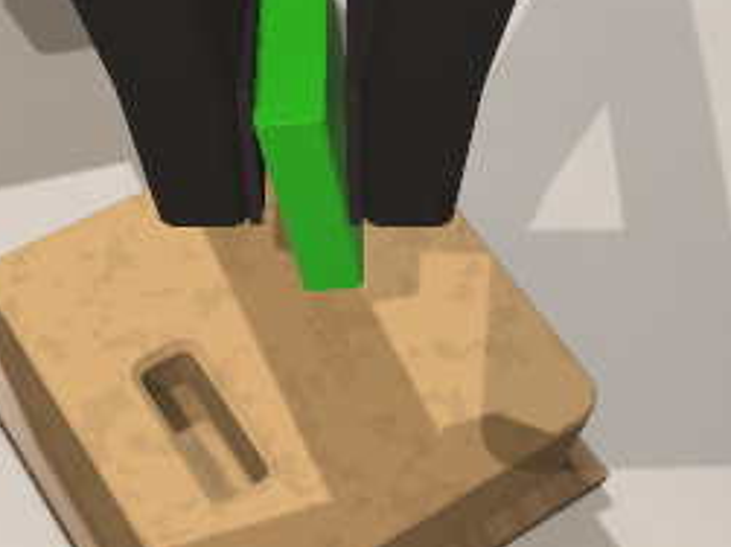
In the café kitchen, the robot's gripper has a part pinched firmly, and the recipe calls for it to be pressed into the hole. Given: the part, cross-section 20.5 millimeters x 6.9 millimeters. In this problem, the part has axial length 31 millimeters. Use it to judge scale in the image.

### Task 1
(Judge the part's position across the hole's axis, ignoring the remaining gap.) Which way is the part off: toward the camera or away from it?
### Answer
Away from the camera, 8.8 mm.
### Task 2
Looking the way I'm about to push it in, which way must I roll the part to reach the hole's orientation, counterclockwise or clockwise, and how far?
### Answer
Counterclockwise, 34°.
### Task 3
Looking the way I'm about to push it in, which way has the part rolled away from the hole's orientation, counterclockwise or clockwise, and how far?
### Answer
Clockwise, 34°.
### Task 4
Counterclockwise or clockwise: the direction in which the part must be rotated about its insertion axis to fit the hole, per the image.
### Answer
counterclockwise
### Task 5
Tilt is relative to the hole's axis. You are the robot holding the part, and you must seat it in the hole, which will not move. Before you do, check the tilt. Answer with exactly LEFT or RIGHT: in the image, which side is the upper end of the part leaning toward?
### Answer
LEFT
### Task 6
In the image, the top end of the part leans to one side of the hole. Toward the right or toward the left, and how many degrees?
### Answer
Toward the left, 14°
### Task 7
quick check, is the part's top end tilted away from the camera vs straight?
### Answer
no
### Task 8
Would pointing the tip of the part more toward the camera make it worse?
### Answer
No
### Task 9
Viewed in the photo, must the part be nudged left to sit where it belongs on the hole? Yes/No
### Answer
Yes
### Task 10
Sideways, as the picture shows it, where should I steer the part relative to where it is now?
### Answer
Further left
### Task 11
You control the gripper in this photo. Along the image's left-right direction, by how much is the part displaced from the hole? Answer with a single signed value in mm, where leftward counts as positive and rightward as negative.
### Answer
-11.6 mm
